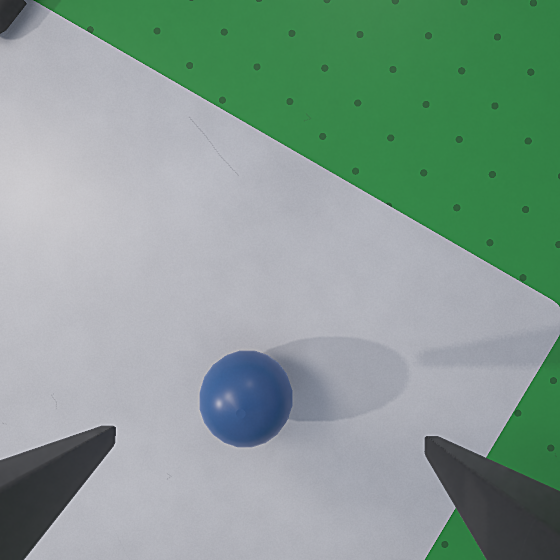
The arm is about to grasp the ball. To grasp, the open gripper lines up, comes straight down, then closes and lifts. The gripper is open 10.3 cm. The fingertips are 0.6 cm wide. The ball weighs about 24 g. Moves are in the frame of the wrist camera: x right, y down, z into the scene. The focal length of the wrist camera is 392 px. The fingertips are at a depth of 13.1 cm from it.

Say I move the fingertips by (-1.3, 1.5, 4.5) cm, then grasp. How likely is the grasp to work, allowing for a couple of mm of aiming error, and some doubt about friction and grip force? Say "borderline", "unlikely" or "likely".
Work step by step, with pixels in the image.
Open fingertips: (127, 427) and (357, 435)
Their height above the table: 2.6 cm
Way in: clear.
The fingers overlap it by 1.3 cm from their tips.
They meet a corner or a slope.
That's too steep for friction to hold.
Answer: unlikely
